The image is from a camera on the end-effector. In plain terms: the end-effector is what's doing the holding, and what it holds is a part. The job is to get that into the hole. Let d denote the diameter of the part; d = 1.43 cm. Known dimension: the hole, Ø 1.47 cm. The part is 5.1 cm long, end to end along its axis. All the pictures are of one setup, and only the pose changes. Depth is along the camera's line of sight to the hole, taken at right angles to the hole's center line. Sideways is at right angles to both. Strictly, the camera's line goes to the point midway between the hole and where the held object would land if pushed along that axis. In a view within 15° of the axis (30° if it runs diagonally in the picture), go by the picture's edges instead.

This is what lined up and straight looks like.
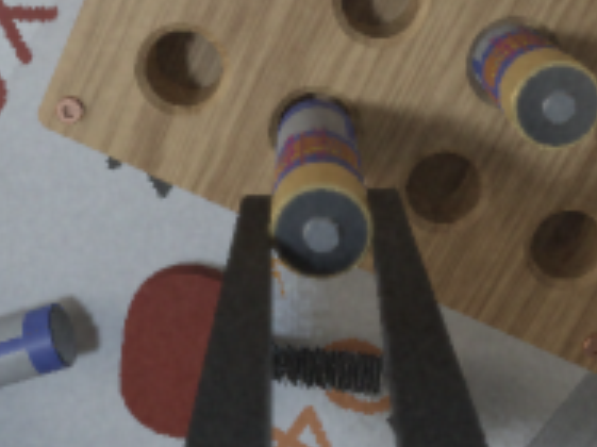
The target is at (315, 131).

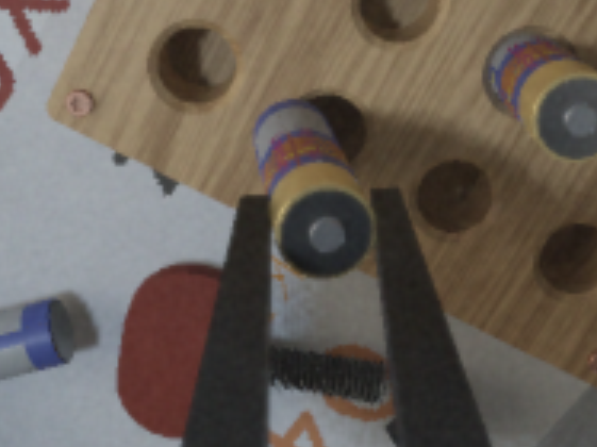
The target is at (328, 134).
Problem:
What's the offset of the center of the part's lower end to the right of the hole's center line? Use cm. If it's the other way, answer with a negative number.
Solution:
-0.69
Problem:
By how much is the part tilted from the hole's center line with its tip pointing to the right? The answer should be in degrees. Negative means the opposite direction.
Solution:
-6
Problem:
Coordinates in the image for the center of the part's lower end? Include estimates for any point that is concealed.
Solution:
(291, 136)

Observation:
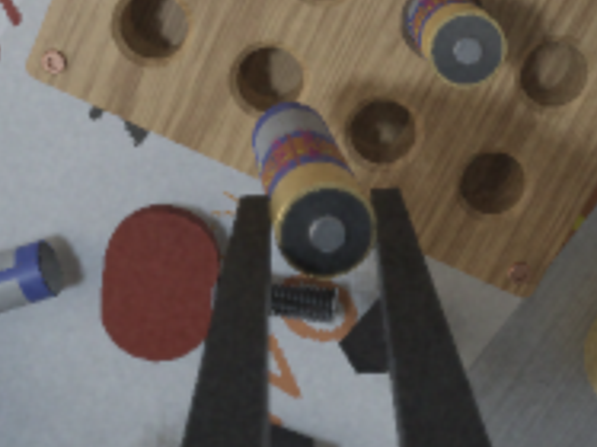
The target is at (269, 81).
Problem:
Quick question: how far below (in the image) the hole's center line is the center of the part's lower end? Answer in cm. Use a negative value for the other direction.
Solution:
0.38
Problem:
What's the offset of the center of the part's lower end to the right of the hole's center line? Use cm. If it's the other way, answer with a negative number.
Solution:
0.47
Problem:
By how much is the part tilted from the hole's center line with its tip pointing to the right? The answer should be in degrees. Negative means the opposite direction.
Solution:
-6
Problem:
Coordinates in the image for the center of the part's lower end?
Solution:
(290, 138)

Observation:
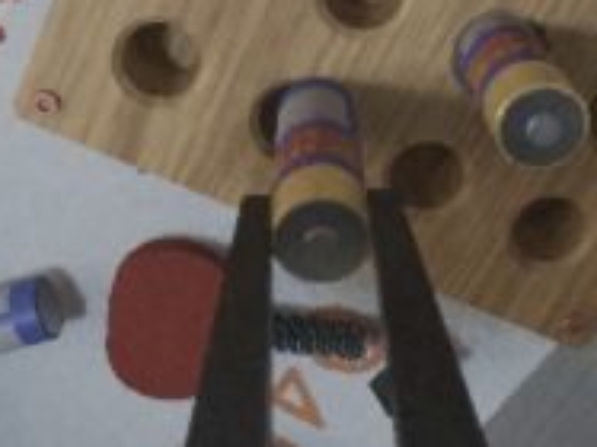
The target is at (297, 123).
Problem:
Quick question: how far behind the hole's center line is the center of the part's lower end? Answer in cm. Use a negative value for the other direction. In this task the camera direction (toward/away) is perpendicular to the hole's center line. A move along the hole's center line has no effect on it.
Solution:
-0.21
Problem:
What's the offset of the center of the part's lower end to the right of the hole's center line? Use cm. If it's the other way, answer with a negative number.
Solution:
0.36
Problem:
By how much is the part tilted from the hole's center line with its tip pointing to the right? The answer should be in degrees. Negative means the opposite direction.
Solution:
0
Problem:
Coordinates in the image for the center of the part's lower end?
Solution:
(316, 112)

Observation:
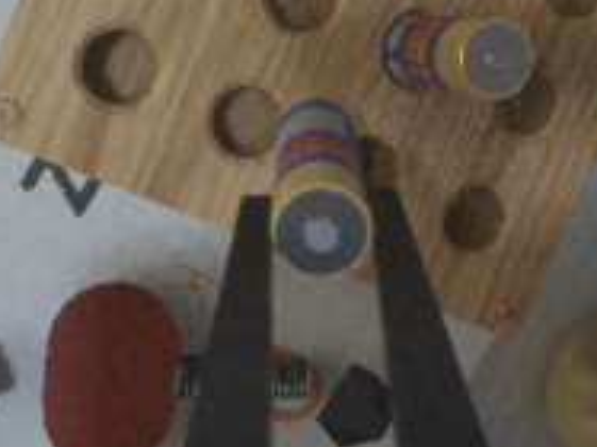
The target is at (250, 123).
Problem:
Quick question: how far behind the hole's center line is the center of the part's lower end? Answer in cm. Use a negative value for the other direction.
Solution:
0.87
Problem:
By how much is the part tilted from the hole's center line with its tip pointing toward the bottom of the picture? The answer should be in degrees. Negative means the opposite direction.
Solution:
-14
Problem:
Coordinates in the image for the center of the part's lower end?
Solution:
(316, 136)

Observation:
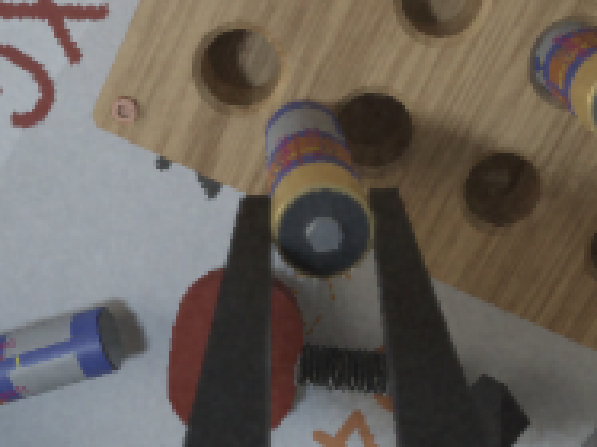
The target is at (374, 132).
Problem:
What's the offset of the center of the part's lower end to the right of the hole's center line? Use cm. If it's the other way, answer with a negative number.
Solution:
-1.33
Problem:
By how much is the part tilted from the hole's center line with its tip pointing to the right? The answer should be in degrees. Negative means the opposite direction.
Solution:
-3
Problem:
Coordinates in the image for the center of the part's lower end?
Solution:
(303, 136)

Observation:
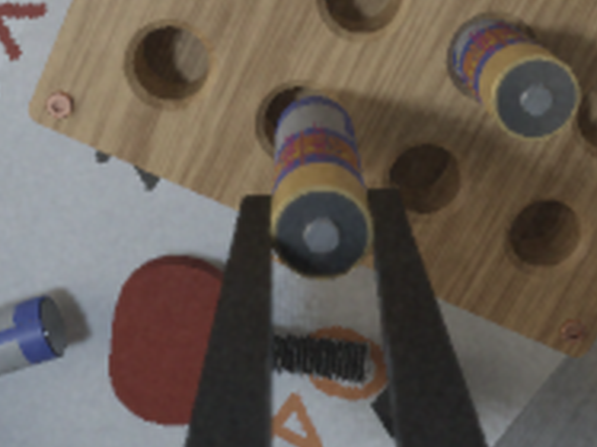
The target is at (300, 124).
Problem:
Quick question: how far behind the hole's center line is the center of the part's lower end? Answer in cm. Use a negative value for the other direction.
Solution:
-0.06
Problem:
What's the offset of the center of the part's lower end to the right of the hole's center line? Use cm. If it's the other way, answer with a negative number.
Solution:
0.25
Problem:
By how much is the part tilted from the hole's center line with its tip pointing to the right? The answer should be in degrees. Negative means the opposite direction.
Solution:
1
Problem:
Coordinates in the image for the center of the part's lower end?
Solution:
(315, 132)

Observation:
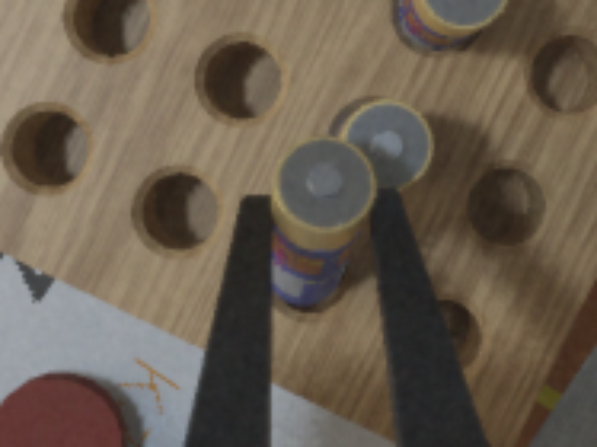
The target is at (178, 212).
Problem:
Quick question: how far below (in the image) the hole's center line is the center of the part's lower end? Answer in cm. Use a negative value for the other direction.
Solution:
0.99
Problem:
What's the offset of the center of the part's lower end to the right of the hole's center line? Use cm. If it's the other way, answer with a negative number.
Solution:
2.35
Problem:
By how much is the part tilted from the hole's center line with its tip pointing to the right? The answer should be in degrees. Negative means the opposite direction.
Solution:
-4
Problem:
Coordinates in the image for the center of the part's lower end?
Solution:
(303, 267)
